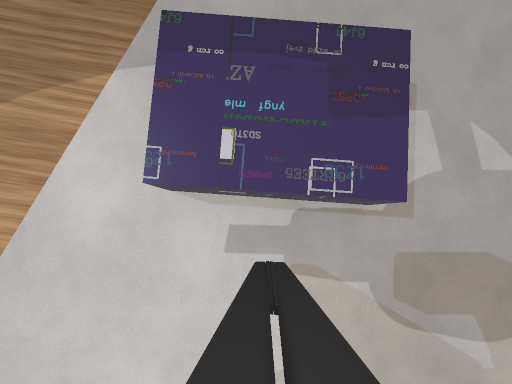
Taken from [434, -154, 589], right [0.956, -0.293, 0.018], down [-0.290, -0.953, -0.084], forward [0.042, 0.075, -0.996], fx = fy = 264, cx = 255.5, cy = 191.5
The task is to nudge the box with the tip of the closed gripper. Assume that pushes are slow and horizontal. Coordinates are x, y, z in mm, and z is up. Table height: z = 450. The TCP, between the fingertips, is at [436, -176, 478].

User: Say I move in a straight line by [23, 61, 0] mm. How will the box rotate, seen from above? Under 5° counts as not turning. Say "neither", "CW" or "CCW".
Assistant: neither

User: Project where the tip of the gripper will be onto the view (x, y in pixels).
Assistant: [278, 113]

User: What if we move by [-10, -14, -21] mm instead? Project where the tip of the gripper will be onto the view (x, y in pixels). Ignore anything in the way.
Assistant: [255, 290]

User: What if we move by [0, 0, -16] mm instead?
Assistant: [267, 258]

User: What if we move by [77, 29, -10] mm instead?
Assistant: [404, 151]

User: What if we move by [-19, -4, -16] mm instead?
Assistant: [230, 279]
